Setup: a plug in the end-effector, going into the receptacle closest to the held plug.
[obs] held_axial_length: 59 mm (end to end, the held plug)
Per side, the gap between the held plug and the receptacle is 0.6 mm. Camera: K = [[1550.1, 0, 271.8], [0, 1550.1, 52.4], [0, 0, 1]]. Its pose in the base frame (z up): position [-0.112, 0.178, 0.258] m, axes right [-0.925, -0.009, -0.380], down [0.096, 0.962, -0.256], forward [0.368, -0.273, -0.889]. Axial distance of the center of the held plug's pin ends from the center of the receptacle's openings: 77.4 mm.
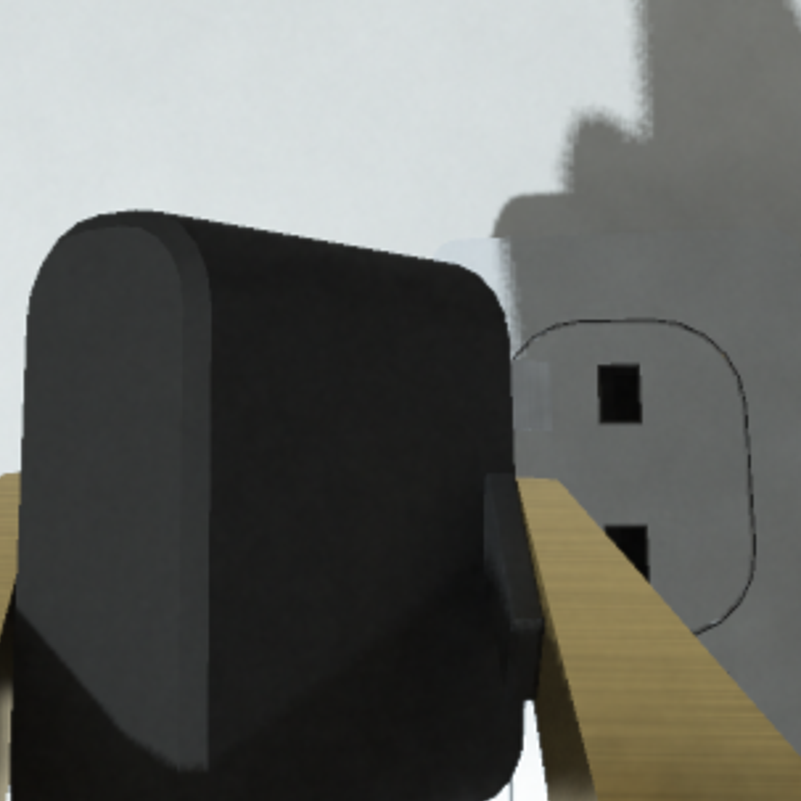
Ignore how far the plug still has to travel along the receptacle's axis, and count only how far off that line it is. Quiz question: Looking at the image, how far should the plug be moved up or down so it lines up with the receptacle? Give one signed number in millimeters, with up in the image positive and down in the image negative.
+4.9 mm
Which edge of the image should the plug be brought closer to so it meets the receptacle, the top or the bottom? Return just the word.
top
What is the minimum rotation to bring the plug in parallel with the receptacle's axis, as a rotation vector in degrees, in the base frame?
[1, -21, 0]
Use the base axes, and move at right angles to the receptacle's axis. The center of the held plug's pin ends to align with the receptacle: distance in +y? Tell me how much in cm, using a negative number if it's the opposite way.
-0.49
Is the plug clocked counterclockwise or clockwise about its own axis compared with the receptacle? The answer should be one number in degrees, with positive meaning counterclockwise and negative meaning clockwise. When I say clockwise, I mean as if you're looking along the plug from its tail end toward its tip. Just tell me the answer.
0.4
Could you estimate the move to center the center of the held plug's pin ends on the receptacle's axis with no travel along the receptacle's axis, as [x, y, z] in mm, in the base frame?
[0.3, -4.9, 0.0]
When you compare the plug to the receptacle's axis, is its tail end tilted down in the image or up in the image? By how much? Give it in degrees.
Down, 1.0°
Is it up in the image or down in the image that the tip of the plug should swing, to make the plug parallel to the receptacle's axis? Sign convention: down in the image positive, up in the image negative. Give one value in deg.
1.0
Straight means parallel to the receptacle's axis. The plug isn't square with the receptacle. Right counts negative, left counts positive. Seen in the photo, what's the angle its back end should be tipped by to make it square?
-20.7°
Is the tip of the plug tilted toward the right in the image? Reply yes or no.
yes
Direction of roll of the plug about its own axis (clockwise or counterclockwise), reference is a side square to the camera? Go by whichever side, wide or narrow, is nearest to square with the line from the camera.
Clockwise
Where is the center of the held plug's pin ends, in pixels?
(540, 517)
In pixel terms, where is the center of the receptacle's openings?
(623, 473)
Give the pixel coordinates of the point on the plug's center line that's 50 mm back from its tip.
(183, 536)
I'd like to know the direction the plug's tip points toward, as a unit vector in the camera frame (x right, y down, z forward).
[0.63, 0.20, 0.75]
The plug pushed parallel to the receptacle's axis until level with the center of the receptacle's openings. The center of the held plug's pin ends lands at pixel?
(627, 510)
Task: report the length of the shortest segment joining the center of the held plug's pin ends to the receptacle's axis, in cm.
0.49 cm
